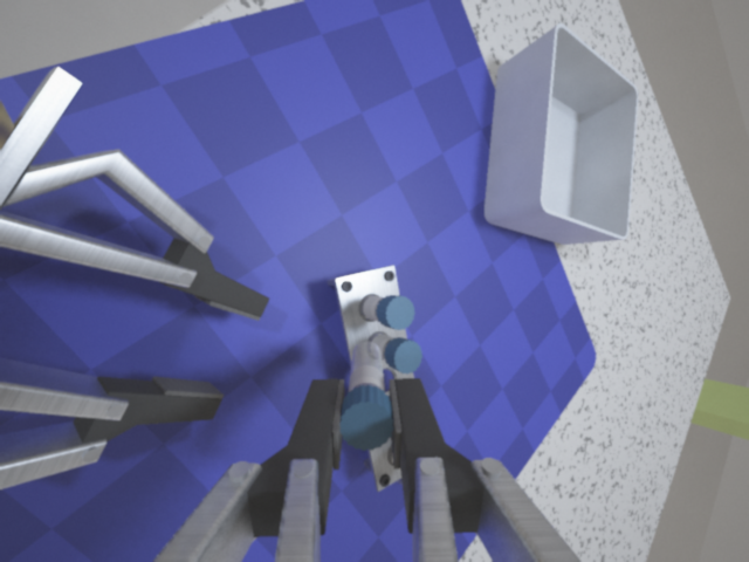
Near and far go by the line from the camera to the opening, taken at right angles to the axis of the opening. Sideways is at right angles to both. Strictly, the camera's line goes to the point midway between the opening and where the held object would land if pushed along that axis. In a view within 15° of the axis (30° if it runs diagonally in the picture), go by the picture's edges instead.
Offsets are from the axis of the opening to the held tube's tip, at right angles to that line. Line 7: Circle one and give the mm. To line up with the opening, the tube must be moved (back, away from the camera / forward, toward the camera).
Back, away from the camera, 35.3 mm
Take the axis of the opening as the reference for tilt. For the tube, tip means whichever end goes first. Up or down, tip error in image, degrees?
Up 22°
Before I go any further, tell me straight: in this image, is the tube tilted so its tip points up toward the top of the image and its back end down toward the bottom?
Yes
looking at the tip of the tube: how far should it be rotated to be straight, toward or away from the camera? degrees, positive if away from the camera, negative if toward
-18°
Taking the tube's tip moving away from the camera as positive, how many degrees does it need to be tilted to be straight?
-18°
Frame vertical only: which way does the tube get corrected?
Toward the bottom
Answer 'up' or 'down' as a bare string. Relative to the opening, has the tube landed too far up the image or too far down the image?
up
